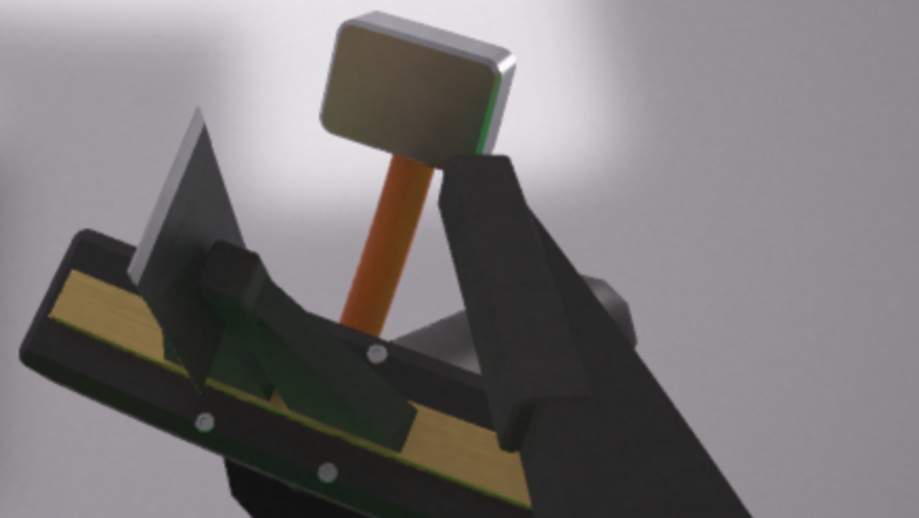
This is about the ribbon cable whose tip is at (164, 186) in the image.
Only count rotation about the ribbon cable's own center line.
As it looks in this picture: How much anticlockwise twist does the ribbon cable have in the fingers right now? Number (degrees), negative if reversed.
+5.9
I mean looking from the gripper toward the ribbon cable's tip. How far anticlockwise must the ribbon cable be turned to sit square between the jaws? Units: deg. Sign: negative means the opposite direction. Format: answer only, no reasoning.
+5.9
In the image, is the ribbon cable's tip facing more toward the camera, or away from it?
Toward
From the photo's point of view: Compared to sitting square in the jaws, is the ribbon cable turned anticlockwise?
Yes
